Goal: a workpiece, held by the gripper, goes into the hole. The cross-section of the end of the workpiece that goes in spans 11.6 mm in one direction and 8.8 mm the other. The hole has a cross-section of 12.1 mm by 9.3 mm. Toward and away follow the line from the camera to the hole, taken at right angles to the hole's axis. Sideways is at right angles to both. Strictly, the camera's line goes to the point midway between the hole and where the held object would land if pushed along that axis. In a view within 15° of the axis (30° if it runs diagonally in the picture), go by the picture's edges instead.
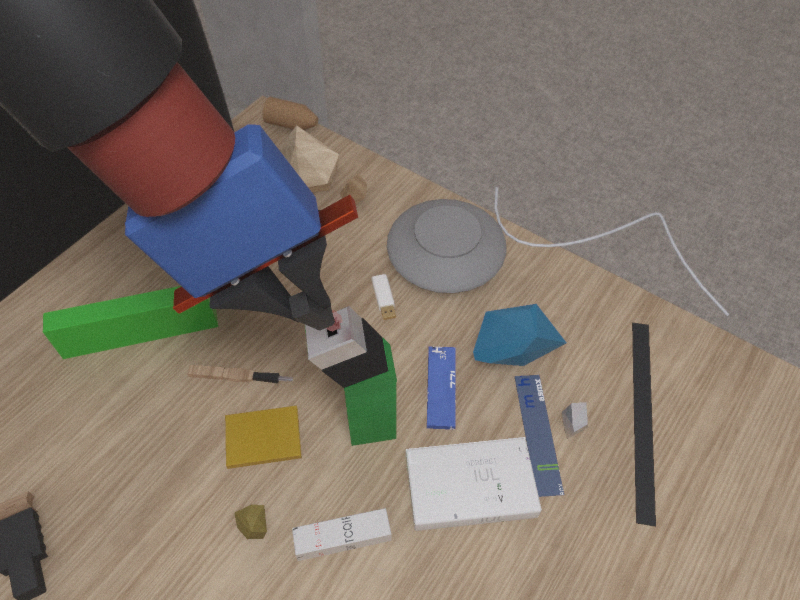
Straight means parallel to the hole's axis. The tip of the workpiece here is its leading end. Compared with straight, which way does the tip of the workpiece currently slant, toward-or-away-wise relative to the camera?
Away from the camera
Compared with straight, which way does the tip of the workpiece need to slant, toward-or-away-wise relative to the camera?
Toward the camera
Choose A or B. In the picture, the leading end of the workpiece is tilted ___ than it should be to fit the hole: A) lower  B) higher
B
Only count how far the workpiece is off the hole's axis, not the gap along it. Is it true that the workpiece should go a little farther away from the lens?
Yes
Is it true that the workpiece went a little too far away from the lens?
No
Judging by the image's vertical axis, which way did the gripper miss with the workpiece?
Up
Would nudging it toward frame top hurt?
Yes
